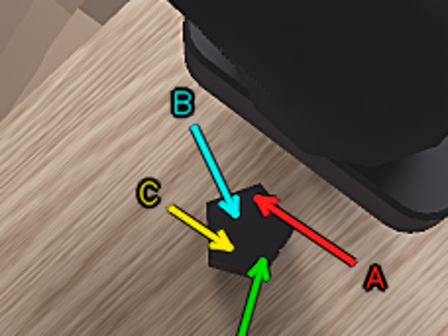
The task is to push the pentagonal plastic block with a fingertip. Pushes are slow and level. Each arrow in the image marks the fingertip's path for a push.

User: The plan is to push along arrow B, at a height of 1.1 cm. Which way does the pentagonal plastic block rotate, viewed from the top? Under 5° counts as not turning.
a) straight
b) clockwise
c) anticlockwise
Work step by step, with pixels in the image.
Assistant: The push goes from (194, 127) to (235, 214).
In the image, it goes mostly down.
The center of mass is at (245, 233).
The push's line passes through the center of mass.
Pushing down, through the center of mass, slides it with almost no turn.
Answer: a
